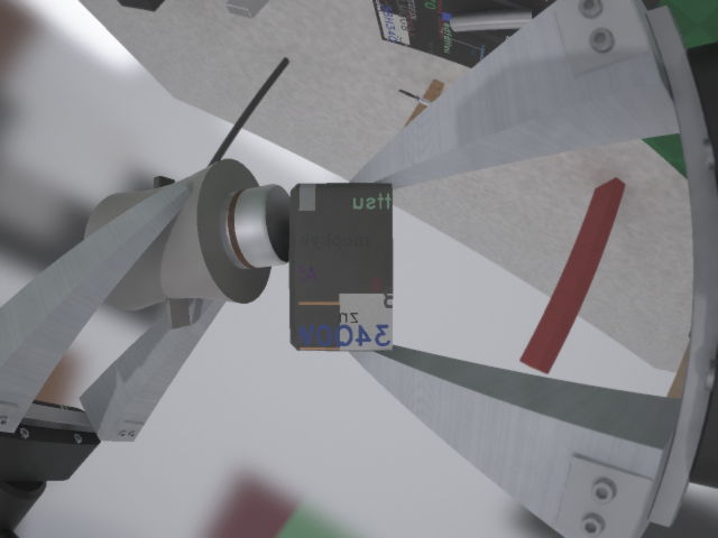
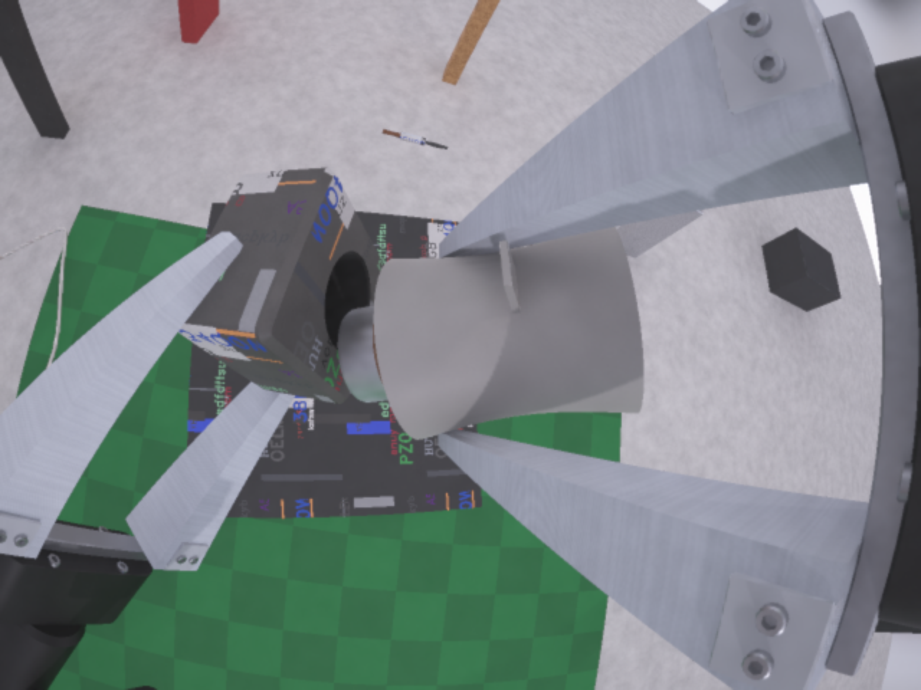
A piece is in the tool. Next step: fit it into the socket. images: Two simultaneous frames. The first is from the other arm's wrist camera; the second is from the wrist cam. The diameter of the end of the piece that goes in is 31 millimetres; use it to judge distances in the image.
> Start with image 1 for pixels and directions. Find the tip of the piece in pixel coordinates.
(283, 223)

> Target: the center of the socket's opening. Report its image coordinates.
(300, 248)

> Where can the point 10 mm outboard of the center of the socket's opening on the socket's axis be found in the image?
(277, 248)

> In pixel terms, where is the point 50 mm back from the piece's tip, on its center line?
(181, 240)

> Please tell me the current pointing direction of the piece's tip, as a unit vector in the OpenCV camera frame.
[0.97, -0.10, -0.21]

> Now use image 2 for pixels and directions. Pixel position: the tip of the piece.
(358, 356)

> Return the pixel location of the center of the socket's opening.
(349, 301)

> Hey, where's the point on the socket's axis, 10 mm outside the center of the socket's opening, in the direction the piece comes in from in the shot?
(377, 304)

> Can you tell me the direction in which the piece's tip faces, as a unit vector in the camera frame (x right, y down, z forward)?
[-0.97, 0.14, 0.21]

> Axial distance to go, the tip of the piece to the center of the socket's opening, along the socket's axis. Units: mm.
5 mm

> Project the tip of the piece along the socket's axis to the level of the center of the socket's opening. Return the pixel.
(346, 354)

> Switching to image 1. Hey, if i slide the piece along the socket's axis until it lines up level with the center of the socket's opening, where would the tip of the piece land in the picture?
(295, 223)

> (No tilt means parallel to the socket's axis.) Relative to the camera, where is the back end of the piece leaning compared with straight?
Away from the camera

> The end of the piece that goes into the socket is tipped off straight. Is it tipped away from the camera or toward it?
toward

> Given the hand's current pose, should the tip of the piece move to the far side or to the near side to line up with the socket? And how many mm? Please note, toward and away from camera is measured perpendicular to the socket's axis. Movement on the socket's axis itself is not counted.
Far side, 15 mm

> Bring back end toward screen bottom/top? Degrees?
Toward screen top, 6.8°

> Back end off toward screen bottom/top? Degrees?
Toward screen bottom, 6.8°

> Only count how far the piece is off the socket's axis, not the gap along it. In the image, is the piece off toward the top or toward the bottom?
Top

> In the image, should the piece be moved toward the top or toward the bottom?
Bottom

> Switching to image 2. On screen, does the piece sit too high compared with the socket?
No

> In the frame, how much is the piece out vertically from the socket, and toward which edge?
18 mm, toward the bottom edge

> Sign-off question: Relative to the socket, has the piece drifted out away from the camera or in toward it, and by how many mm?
Out away from the camera, 2 mm

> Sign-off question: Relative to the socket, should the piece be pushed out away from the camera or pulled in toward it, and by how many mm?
In toward the camera, 2 mm

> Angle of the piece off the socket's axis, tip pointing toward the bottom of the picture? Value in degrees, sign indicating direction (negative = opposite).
14.4
